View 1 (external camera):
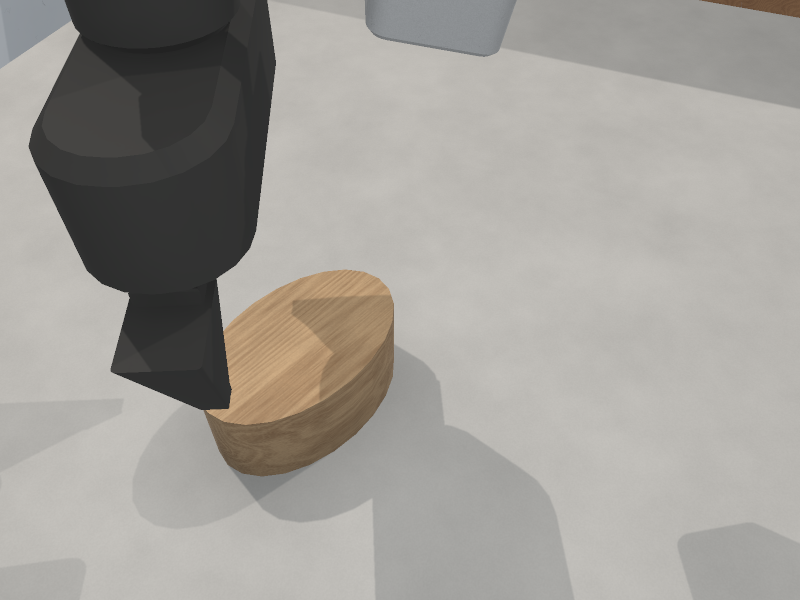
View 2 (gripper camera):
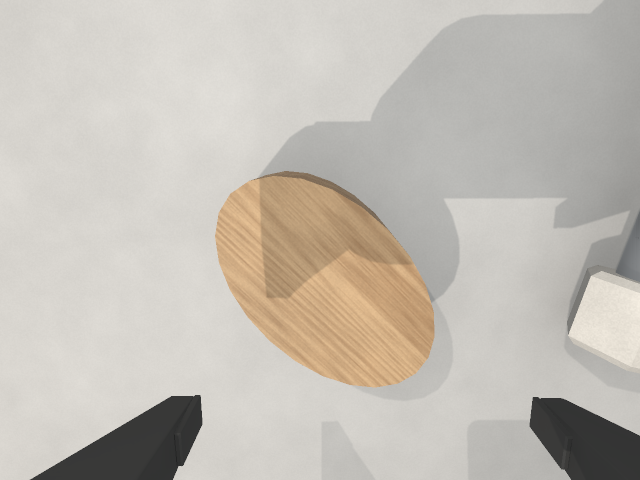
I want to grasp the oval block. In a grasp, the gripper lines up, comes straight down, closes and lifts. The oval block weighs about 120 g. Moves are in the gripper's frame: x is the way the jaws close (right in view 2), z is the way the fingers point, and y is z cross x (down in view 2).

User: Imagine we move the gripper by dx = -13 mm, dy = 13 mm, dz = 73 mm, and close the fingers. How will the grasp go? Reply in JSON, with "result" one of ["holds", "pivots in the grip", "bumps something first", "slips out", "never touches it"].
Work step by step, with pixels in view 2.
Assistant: Open fingertips: [223, 335] and [418, 336]
Their height above the table: 14 mm
Way in: clear.
The fingers overlap it by 28 mm from their tips.
They meet a corner or a slope.
That's too steep for friction to hold.
Answer: {"result": "slips out"}
